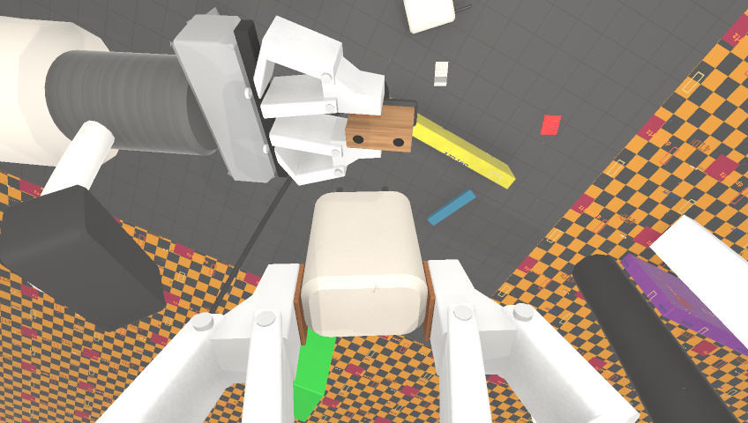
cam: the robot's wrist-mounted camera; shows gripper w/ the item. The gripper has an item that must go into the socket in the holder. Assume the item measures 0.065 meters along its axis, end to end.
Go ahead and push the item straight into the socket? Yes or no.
No. Tilt the item's rear end 7° left and 18° away from the camera, pivoting on its tip. Move the item 2.9 mm right. Then guide it straight in.
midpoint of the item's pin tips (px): [362, 190]
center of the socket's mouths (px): [378, 140]
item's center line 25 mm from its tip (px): [363, 226]
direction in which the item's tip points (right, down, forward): [-0.04, -0.57, 0.82]
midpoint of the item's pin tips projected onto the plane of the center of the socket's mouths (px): [372, 140]
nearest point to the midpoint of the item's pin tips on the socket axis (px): [369, 191]
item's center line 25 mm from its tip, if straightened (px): [352, 240]
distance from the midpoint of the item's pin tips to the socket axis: 2.9 mm
